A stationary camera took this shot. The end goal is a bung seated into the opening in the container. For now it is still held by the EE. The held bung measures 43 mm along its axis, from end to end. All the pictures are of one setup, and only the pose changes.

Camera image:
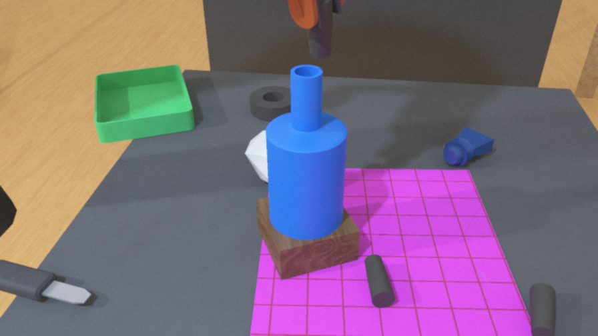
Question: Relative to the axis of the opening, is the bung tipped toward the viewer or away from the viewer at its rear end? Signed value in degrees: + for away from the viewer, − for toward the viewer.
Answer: -14
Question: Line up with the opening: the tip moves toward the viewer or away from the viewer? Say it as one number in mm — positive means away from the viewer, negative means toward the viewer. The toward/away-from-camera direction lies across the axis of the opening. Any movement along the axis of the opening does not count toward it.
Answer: +3.5
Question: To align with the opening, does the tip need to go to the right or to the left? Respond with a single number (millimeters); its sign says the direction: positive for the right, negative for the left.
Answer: -9.9
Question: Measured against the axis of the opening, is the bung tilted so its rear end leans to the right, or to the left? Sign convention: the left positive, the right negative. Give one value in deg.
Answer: +4

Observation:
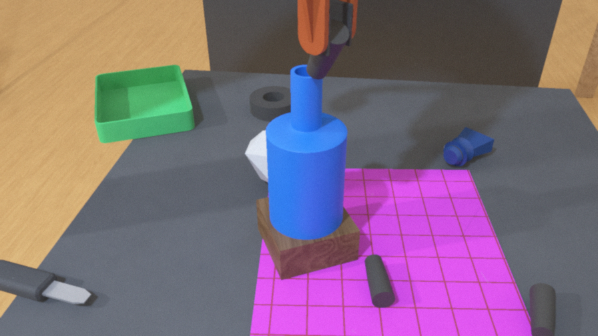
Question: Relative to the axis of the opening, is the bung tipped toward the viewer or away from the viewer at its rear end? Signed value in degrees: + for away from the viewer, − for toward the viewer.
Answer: -31
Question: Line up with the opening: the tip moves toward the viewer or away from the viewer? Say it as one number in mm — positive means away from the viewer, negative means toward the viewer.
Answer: +13.8
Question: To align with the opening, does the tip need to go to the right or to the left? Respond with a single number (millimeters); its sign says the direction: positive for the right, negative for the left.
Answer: -7.0
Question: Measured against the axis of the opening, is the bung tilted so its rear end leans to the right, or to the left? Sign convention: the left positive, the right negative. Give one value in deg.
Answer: -15

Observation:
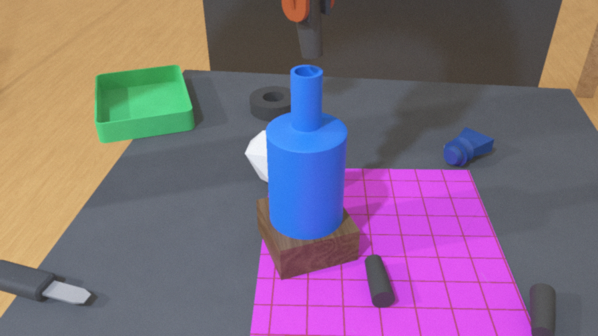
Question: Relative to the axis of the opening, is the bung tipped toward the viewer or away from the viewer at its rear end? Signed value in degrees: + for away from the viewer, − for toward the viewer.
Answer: +7
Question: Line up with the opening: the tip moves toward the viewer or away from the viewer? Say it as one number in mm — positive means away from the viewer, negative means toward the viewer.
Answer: -0.1
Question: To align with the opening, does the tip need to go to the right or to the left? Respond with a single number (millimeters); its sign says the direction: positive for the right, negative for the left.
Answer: -4.2
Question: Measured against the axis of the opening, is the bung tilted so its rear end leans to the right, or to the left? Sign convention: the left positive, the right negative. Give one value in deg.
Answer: +7

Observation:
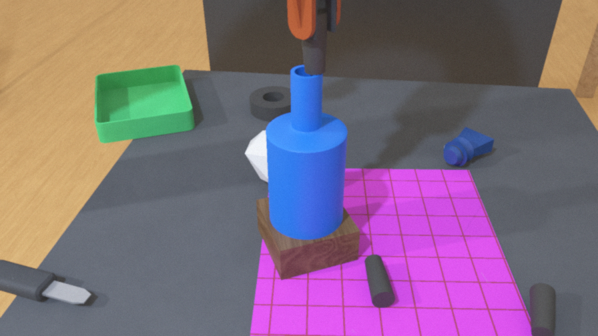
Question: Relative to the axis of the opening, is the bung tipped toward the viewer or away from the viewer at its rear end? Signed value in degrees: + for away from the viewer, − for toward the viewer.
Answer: +1
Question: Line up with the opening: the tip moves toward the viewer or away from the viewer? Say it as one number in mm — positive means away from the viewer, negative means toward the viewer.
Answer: +0.1
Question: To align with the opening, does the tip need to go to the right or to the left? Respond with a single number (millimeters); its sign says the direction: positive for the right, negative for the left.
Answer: -6.0
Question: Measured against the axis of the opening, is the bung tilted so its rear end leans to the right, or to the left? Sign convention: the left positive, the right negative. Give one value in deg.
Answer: +2

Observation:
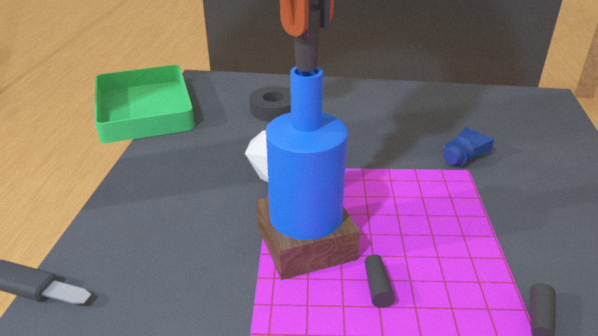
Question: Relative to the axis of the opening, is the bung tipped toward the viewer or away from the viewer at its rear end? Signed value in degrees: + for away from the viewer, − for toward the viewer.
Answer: 0
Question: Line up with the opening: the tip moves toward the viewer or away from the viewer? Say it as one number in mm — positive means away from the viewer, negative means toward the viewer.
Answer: 0.0
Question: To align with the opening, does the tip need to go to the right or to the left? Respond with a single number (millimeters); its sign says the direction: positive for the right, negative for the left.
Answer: 0.0
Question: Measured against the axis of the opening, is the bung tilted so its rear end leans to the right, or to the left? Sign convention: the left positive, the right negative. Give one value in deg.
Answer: 0

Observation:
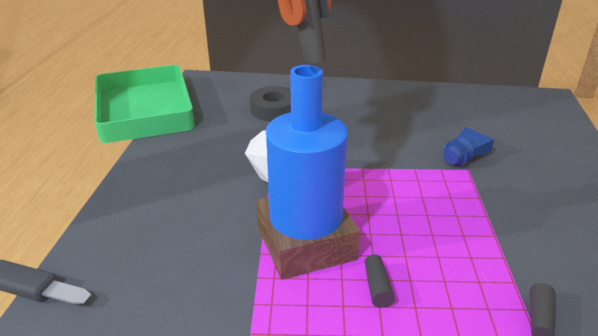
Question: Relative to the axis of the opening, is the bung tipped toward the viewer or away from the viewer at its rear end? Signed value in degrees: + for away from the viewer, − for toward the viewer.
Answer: +15
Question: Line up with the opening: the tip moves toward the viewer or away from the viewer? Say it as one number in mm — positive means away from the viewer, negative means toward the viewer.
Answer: -2.5
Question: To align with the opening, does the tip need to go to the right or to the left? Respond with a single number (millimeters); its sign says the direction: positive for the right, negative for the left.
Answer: -6.5
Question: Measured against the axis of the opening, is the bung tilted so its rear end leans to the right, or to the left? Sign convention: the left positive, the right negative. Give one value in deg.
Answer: +11

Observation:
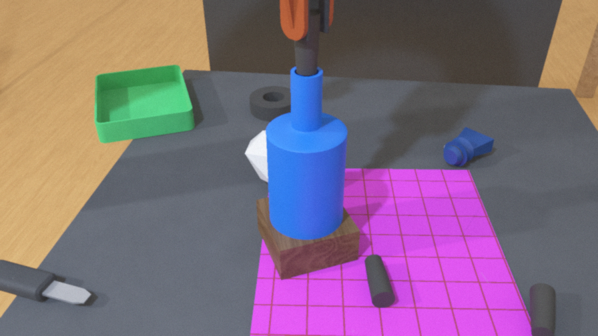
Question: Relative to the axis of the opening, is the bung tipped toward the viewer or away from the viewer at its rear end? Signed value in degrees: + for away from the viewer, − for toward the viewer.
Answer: 0
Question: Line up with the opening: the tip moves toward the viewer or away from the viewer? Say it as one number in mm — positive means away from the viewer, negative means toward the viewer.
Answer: 0.0
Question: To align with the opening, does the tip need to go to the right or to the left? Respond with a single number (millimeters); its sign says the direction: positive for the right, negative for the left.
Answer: 0.0
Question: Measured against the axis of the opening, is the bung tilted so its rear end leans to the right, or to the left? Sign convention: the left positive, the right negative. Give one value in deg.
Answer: 0

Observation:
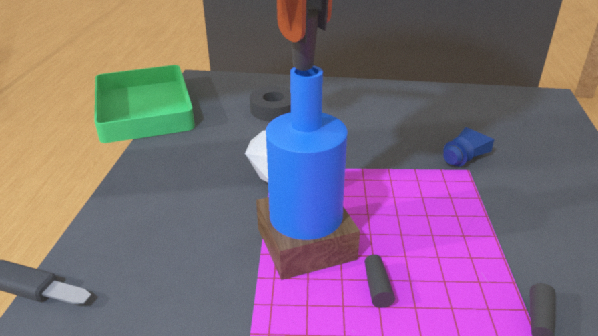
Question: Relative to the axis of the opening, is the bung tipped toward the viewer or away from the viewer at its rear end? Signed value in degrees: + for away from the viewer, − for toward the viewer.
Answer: -14
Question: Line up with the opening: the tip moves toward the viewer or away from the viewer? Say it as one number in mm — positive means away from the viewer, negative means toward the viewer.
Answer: -2.0
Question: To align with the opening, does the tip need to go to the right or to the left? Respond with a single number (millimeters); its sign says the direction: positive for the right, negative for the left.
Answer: +2.4
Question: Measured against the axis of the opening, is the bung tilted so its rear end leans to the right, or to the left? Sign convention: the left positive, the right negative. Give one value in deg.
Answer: -1
